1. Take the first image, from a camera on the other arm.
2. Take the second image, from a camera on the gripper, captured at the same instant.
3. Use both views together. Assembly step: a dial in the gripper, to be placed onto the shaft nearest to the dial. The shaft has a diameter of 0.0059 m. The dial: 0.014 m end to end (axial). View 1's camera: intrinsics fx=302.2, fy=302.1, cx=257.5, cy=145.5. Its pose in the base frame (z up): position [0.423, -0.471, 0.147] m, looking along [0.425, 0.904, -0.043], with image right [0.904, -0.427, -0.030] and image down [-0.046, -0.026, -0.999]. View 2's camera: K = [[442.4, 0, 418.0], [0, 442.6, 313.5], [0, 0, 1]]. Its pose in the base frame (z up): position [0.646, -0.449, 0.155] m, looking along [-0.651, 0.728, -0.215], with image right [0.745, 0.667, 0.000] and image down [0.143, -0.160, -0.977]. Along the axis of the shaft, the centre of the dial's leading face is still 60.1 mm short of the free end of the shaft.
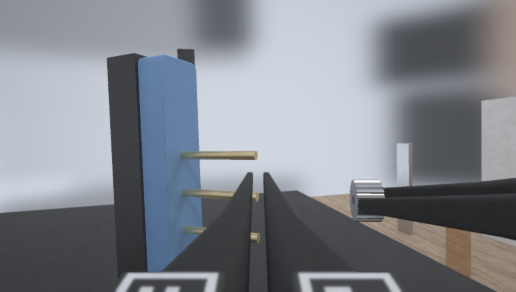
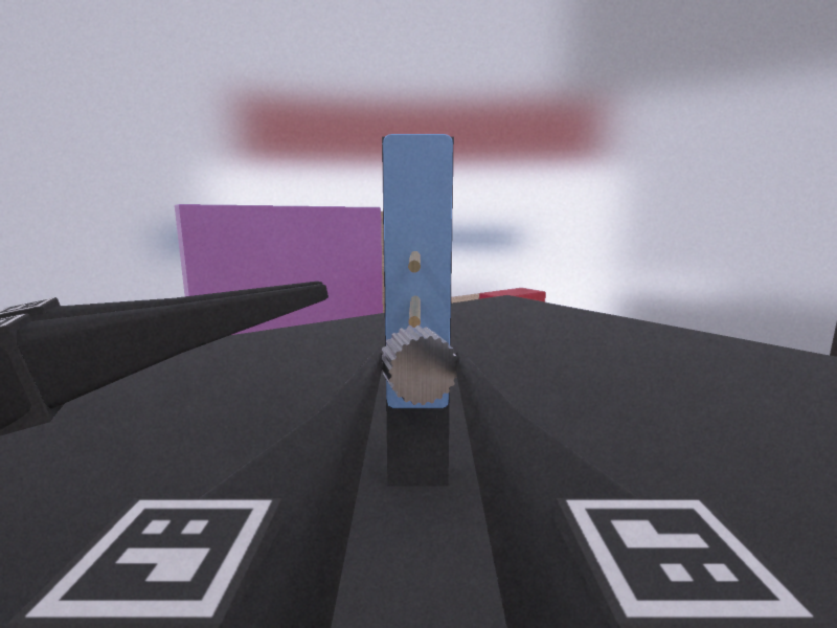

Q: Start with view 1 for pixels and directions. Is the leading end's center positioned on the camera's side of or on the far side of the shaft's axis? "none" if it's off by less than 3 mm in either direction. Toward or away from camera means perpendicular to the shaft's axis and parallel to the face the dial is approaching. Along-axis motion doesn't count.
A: none
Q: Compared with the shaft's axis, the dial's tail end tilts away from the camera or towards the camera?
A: Away
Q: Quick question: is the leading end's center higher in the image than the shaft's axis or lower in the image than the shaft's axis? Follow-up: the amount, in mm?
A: Higher, 1.3 mm
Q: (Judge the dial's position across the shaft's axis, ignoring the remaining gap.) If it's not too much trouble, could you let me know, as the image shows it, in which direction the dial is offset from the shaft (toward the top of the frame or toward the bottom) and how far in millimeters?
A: Toward the top of the frame, 1.3 mm
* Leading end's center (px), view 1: (353, 200)
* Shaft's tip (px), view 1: (257, 197)
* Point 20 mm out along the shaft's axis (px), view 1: (286, 198)
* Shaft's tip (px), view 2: (414, 322)
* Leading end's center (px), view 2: (412, 357)
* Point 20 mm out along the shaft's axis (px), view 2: (414, 332)
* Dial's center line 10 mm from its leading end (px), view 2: (421, 367)
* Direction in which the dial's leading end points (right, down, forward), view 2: [-0.28, -0.22, 0.93]
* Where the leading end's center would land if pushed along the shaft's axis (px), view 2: (414, 319)
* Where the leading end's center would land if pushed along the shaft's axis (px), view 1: (257, 194)
